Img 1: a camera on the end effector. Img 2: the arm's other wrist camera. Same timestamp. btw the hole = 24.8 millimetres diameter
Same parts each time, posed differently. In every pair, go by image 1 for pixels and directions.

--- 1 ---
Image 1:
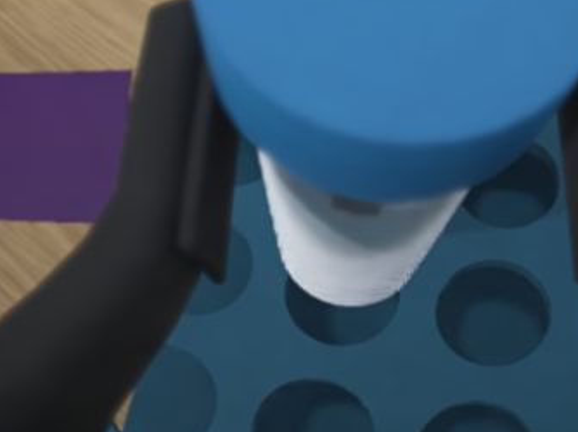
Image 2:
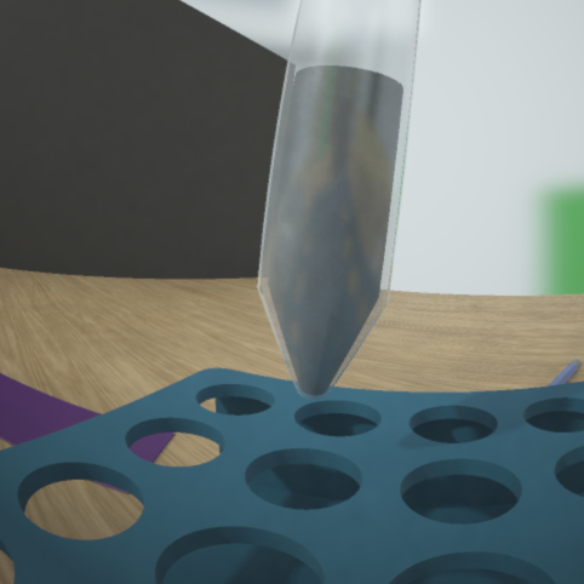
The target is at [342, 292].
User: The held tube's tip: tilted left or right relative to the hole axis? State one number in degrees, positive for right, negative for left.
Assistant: -4
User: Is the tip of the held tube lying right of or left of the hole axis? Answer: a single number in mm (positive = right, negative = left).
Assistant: 2.3
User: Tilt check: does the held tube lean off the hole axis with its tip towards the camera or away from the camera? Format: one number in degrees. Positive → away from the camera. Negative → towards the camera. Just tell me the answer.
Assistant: 8
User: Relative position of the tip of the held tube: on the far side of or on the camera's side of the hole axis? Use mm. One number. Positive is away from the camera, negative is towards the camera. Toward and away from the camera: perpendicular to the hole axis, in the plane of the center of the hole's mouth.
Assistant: 0.1
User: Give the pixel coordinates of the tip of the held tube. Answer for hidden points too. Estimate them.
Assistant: [346, 260]

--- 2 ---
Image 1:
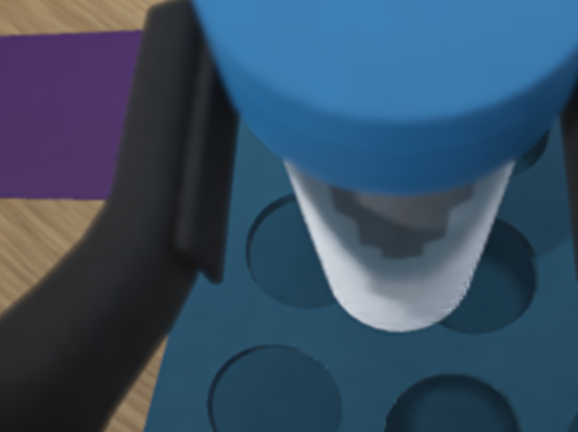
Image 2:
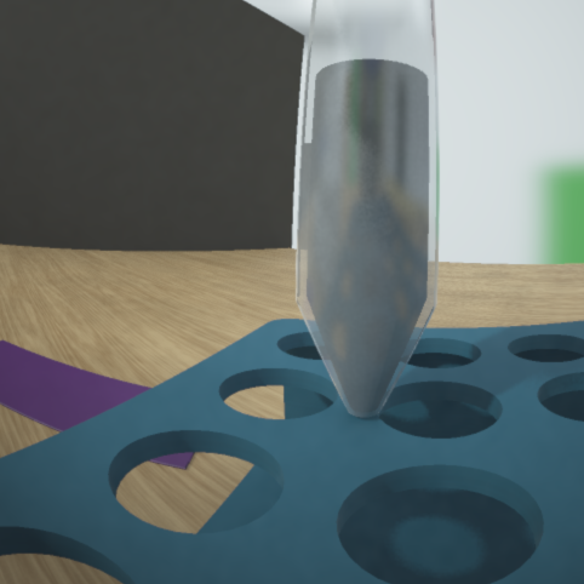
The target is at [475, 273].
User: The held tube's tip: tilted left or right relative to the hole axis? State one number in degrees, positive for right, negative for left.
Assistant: 0
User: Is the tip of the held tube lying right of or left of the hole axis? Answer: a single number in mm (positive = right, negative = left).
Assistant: -14.4
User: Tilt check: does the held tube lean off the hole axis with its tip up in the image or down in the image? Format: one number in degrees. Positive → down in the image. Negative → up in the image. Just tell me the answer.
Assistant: 0
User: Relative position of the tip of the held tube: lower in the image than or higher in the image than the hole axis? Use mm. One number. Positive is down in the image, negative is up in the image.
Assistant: 3.2
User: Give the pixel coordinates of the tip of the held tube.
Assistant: [399, 288]

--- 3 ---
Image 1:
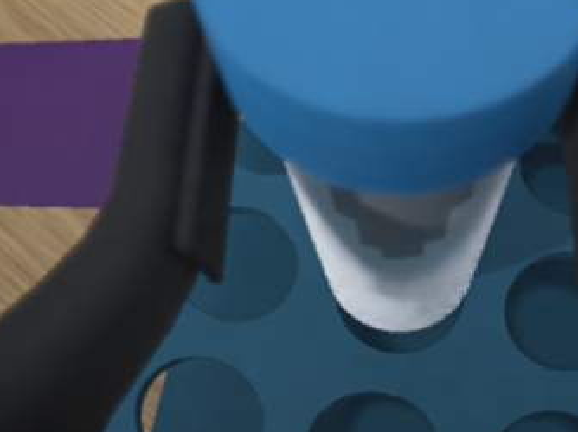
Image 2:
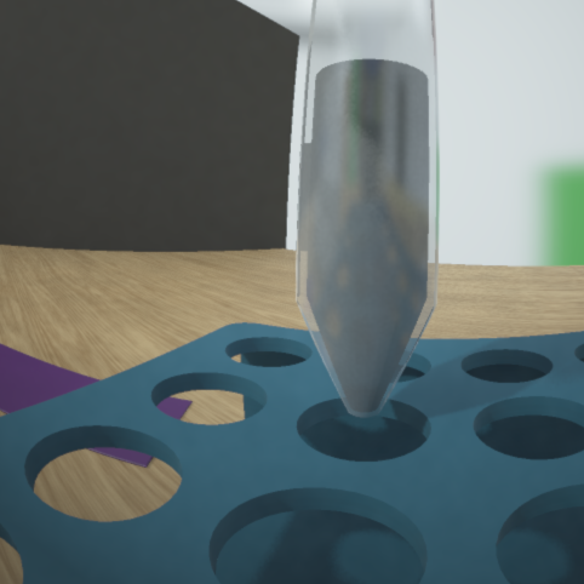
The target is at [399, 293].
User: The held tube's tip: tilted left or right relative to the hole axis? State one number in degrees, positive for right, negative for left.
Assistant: 0
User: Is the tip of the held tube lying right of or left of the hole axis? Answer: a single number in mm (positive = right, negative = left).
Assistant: -0.1
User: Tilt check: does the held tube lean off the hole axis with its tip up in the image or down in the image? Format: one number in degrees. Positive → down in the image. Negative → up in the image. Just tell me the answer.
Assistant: 0
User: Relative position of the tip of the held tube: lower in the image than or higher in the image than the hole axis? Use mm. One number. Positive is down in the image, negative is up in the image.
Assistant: -0.2
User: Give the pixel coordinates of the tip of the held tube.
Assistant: [399, 288]

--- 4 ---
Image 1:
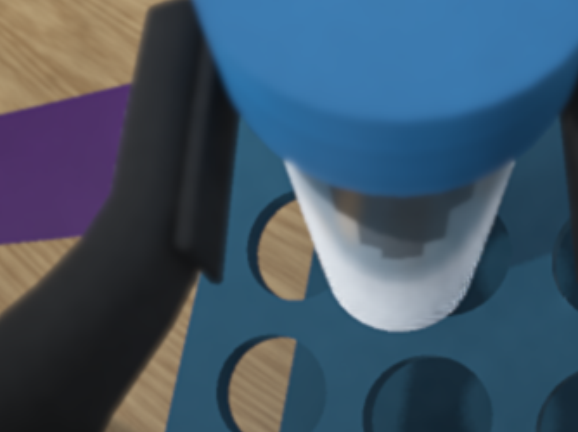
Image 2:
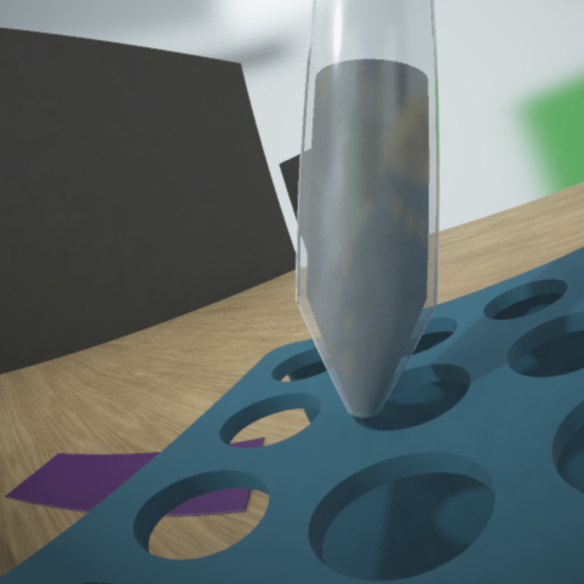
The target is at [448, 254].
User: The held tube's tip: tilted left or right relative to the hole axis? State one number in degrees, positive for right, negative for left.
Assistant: -20
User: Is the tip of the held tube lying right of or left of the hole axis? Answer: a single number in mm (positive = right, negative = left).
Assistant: -8.6
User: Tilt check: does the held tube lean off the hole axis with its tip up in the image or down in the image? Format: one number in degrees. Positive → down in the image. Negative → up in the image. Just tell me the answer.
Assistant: 1
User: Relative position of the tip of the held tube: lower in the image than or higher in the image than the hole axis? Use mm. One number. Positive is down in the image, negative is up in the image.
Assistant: 6.8
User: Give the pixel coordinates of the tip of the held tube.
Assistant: [399, 288]
